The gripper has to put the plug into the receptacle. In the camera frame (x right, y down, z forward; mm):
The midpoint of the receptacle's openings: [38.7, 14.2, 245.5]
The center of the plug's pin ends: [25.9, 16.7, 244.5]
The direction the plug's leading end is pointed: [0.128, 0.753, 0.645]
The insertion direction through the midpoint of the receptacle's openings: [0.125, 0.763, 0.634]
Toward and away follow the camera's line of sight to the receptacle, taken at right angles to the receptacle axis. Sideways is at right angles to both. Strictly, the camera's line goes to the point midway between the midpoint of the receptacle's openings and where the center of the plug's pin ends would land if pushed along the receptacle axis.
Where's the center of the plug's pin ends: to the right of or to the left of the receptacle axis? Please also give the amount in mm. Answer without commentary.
12.6 mm left

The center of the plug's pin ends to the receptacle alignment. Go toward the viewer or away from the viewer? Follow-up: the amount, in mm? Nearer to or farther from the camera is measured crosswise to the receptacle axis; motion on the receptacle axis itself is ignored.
3.1 mm away

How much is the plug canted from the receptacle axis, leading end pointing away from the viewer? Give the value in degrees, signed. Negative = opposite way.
1
